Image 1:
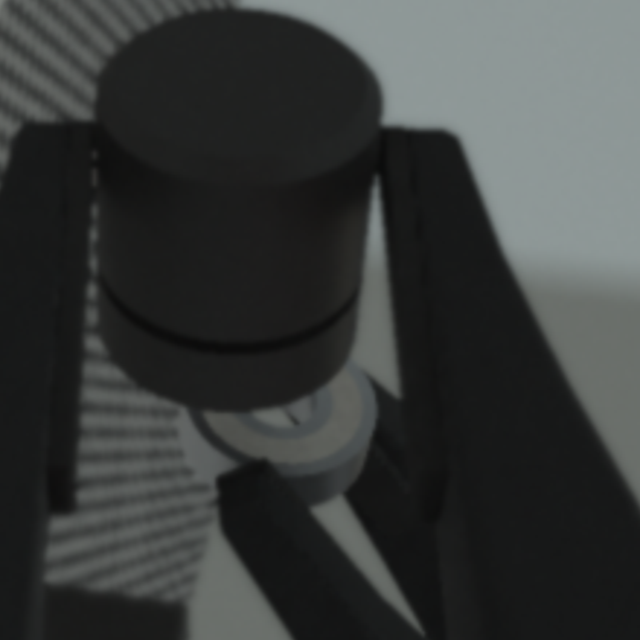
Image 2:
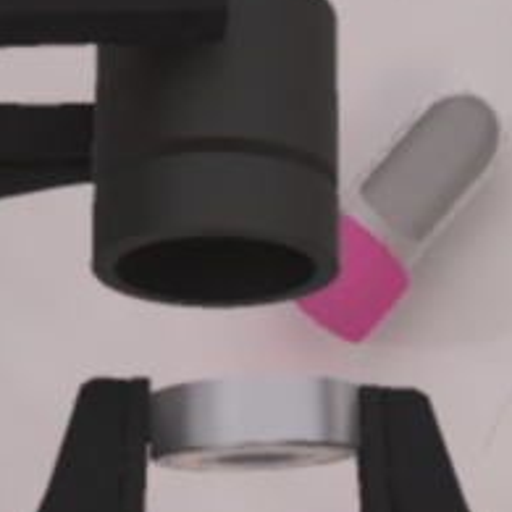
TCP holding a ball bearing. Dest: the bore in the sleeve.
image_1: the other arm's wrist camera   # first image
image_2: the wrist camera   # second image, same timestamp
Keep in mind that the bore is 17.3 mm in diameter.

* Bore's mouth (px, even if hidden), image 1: (226, 317)
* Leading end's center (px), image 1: (280, 397)
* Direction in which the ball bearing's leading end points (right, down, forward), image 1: [0.10, -0.72, -0.69]
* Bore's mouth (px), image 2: (215, 270)
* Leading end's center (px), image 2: (252, 393)
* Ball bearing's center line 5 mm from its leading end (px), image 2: (255, 455)
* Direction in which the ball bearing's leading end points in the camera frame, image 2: [-0.04, -0.99, 0.13]
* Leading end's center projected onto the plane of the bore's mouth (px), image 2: (252, 251)
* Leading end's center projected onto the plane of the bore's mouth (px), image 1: (288, 296)
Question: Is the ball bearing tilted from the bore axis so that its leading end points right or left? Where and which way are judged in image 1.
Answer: Right
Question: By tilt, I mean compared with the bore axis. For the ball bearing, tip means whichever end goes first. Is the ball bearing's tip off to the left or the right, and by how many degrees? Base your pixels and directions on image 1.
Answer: The right, 5°
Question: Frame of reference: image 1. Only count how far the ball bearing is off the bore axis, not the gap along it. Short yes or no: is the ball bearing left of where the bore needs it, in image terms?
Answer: No
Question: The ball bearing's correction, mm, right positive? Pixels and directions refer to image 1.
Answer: -4.9 mm
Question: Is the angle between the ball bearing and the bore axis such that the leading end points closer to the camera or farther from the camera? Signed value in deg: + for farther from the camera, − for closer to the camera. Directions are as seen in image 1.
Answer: -3
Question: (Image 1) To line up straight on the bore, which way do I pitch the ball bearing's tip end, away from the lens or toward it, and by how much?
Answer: Away from the lens, 3°
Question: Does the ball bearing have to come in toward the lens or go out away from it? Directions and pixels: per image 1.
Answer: in
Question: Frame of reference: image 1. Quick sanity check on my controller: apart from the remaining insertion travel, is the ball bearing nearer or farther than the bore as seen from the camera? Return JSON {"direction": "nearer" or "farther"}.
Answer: {"direction": "farther"}
